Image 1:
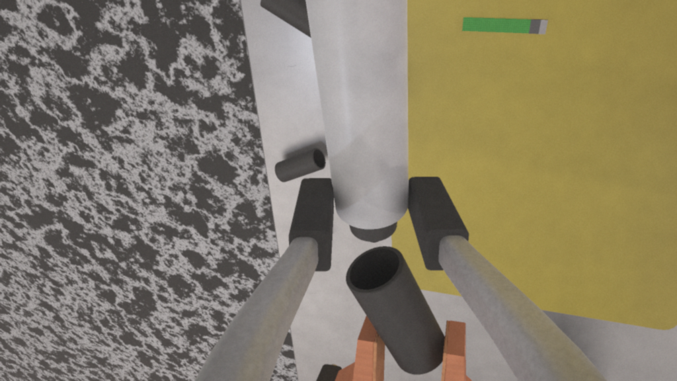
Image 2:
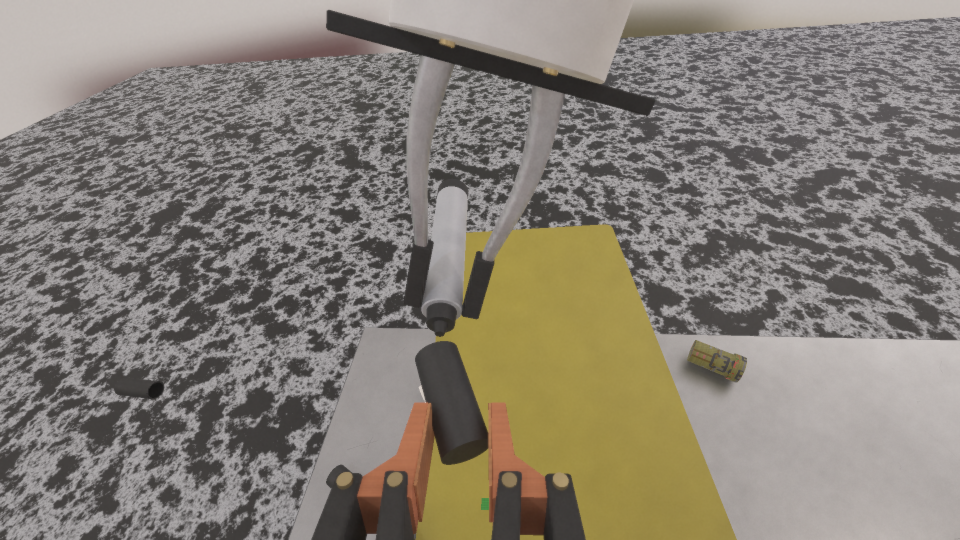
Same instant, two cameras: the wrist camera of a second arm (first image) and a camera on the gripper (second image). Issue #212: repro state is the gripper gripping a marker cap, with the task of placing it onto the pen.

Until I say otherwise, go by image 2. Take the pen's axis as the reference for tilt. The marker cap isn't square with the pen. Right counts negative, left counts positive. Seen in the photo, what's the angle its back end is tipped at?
-20°
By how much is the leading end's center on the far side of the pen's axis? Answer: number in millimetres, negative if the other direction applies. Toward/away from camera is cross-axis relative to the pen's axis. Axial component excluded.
-2.2
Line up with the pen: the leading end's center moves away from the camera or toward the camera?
away
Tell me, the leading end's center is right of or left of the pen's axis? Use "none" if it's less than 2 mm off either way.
none
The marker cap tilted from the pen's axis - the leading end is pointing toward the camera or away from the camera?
away
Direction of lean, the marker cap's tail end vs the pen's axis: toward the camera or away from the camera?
toward
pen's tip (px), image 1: (374, 237)
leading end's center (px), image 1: (374, 268)
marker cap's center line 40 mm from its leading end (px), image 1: (417, 343)
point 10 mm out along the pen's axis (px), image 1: (375, 259)
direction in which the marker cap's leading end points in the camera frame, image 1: [-0.42, -0.74, -0.52]
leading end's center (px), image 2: (436, 354)
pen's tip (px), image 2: (439, 334)
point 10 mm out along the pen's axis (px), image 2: (437, 353)
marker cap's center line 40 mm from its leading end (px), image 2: (463, 442)
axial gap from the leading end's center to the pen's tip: 11.8 mm
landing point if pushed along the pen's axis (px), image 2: (438, 331)
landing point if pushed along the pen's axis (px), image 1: (371, 242)
